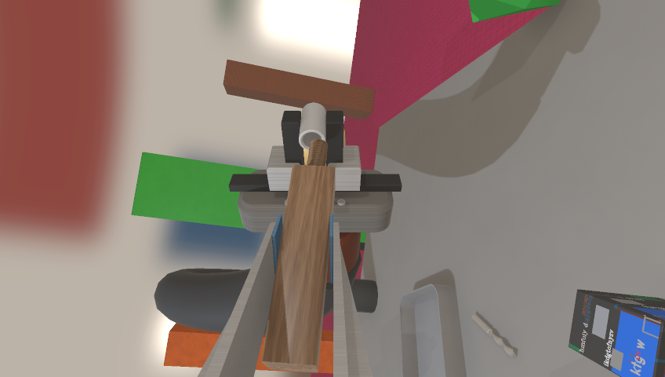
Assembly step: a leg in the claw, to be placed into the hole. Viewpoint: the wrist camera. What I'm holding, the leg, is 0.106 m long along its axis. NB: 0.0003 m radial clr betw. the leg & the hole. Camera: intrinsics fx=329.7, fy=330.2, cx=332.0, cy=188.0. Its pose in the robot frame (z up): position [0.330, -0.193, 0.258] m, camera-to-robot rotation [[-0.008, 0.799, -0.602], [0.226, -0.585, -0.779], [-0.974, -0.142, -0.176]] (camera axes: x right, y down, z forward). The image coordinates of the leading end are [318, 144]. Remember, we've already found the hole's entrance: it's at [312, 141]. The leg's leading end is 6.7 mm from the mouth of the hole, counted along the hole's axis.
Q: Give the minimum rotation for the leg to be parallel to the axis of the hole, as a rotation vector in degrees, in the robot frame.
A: [0, 2, 8]
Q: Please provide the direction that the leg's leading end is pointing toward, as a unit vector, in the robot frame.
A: [-1.00, 0.03, -0.05]
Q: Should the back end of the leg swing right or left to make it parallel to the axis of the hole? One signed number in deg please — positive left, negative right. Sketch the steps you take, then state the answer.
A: Leading end at [318, 144]
50 mm back along its center line: [308, 226]
If it were straight, that would be at [315, 217]
The difference has a component of 6.3 px left
At about 2.28 px/mm, that's 6.3 / 2.28 = 2.8 mm
Its back end leans asin(2.8 / 50) = 3° that way, so its leading end points right
Answer: -3
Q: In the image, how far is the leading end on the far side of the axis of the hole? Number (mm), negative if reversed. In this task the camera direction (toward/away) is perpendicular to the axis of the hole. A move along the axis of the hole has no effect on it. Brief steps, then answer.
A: Leading end at [318, 144], hole at [312, 141]
Gap along the axis ≈ 6.7 mm
Pushed straight in, it lands at [319, 137]
Its miss has a component of 4.5 px towards the camera
Scale that way ≈ 1.44 px/mm
Offset = 4.5 / 1.44 = 3.1 mm
Answer: -3.1
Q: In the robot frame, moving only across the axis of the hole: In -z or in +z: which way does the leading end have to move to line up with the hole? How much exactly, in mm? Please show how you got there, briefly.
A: Move right ≈ -3.8 mm, along [0.00, 0.15, -0.99]
Move away from the camera ≈ 3.1 mm, along [0.12, -0.98, -0.14]
z: -3.8 × -0.99 + 3.1 × -0.14 = 3.3 mm
Answer: 3.3 mm +z
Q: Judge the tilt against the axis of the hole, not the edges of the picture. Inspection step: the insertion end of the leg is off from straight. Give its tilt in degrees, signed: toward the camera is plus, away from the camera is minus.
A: 8°
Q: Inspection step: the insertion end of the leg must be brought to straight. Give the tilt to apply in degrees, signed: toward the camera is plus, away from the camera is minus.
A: -8°
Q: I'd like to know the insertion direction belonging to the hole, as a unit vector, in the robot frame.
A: [-0.99, -0.12, -0.02]
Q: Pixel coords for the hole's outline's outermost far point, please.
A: [311, 148]
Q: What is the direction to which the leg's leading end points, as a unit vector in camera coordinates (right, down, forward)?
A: [0.07, -0.81, 0.59]
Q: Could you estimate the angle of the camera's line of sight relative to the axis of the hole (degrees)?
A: 38
